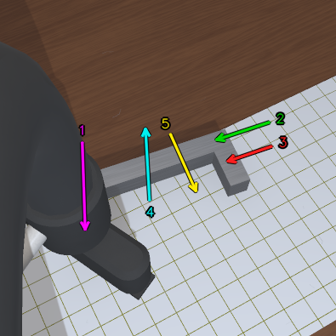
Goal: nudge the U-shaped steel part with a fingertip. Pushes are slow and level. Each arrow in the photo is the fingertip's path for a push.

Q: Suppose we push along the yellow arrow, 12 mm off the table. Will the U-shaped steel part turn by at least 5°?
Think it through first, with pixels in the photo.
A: The push goes from (170, 134) to (195, 190).
In the photo, it goes mostly down.
The center of mass is at (158, 176).
The push's line passes right of the center of mass.
Pushing down, right of the center of mass, turns it clockwise.
Answer: Yes
